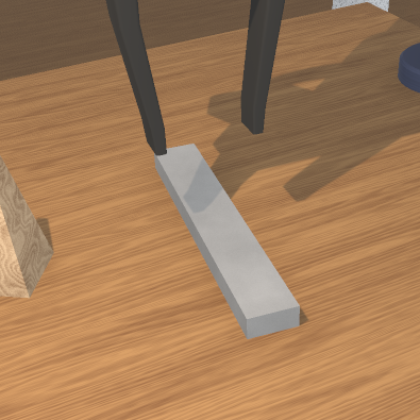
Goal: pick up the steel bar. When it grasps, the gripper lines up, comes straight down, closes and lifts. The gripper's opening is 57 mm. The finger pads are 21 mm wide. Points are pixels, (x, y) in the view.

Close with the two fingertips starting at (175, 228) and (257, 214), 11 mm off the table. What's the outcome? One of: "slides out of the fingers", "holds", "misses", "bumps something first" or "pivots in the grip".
holds
